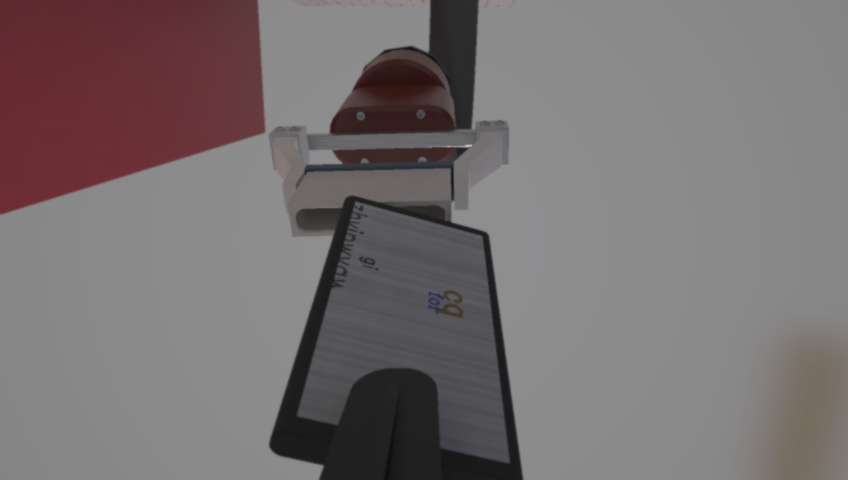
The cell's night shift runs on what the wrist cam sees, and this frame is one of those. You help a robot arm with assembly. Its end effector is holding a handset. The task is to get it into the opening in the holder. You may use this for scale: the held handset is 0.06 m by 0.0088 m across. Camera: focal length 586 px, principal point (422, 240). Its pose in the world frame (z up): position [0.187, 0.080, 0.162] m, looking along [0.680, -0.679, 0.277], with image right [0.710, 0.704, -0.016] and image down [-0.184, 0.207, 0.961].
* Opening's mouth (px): (370, 218)
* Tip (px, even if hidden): (417, 222)
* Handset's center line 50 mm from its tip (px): (411, 296)
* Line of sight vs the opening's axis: 25°
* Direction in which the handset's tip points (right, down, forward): [0.03, -0.51, 0.86]
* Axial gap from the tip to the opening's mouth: 3.4 mm
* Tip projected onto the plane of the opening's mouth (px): (417, 218)
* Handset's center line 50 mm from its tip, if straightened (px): (410, 285)
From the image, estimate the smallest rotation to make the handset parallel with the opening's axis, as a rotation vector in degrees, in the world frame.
[-3, -4, 0]
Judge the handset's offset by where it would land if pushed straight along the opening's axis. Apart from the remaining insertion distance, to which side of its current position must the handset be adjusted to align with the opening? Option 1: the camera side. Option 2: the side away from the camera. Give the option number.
2
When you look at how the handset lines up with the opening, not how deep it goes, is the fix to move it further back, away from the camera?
Yes
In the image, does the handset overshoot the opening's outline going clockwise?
Yes.
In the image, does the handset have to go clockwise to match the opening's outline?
No.
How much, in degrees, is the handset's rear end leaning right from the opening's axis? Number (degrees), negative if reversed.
+1
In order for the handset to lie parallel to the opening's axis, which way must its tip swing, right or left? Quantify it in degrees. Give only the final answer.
Right, 1°
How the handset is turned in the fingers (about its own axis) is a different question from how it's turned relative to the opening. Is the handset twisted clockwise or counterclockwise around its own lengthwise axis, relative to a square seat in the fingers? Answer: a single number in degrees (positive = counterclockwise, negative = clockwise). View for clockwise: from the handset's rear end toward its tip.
-19
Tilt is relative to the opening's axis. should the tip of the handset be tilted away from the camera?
yes
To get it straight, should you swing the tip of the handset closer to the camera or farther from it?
farther
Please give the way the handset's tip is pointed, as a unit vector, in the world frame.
[0.70, -0.67, -0.25]
